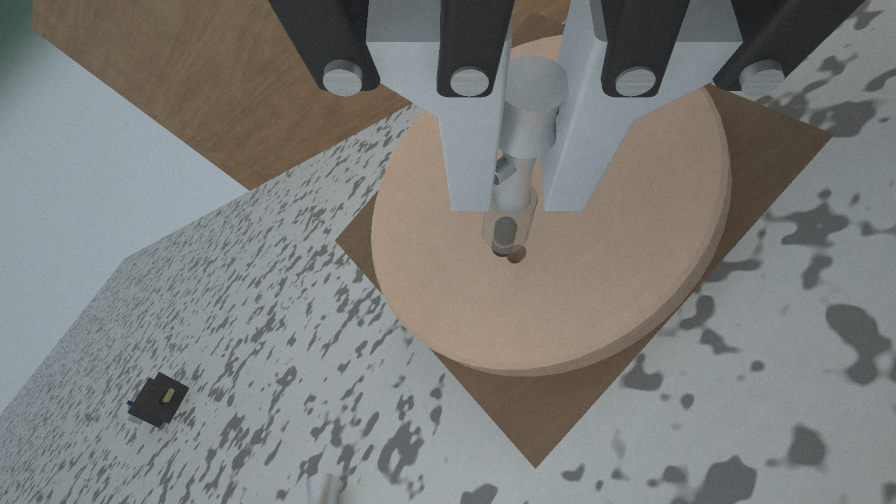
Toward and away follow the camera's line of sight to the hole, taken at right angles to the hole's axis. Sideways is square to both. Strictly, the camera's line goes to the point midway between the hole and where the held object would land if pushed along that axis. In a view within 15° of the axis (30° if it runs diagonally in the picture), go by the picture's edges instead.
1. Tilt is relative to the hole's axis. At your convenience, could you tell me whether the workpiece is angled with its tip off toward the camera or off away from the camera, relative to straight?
Away
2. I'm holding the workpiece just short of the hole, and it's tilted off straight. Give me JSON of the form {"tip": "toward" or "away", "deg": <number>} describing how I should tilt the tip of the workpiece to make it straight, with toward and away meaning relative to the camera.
{"tip": "toward", "deg": 19}
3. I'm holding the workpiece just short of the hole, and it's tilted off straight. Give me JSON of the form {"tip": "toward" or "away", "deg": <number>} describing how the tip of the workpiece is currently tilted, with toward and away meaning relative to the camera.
{"tip": "away", "deg": 19}
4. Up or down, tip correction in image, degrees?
Up 22°
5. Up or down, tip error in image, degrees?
Down 22°
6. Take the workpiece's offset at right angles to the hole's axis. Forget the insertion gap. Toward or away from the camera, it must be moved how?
Away from the camera
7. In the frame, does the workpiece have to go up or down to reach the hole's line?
It has to go up in the frame.
